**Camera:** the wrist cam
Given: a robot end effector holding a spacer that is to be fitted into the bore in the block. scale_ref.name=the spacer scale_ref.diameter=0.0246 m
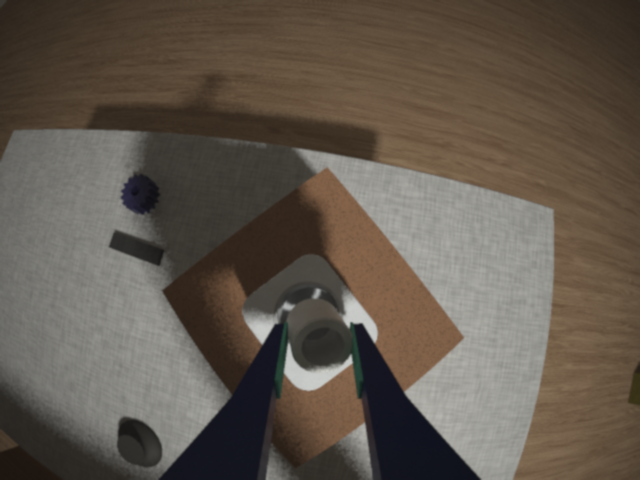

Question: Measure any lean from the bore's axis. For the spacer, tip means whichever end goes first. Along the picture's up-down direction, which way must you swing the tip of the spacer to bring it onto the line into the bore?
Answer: Downward

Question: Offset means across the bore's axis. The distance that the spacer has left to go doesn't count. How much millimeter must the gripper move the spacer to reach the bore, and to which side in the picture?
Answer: 2.5 mm to the left

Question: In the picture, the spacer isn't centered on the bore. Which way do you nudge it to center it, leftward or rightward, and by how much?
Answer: Leftward, 2.5 mm

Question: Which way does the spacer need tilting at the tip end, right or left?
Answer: Right

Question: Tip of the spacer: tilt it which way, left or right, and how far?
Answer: 10° to the right

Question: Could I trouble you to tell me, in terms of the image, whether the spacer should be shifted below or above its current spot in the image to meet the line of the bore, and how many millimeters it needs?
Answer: Above, 3.5 mm

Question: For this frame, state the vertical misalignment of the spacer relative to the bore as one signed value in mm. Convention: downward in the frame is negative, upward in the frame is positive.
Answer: -3.5 mm
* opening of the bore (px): (308, 315)
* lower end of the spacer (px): (313, 323)
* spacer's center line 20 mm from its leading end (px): (321, 342)
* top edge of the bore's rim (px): (308, 284)
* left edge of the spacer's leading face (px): (286, 325)
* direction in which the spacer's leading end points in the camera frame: [-0.18, -0.12, 0.98]
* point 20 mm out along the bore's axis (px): (306, 316)
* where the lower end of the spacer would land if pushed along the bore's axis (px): (313, 323)
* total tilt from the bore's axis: 22 deg
